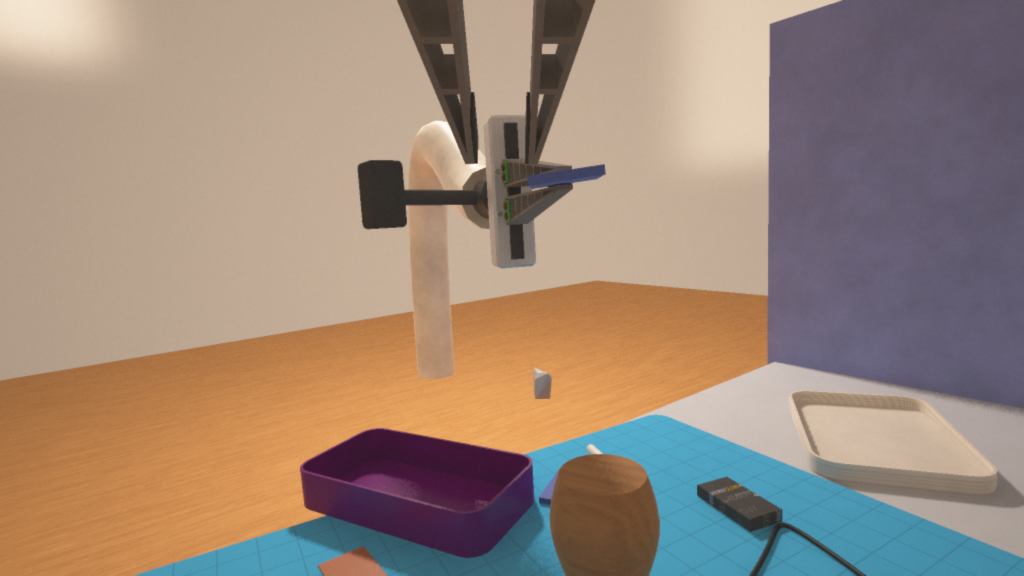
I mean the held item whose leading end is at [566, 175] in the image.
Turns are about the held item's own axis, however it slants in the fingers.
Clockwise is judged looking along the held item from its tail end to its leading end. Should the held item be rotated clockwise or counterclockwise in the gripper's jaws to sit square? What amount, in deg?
counterclockwise, 5 deg

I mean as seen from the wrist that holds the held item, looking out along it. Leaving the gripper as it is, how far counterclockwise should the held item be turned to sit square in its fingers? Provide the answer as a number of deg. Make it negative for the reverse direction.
5
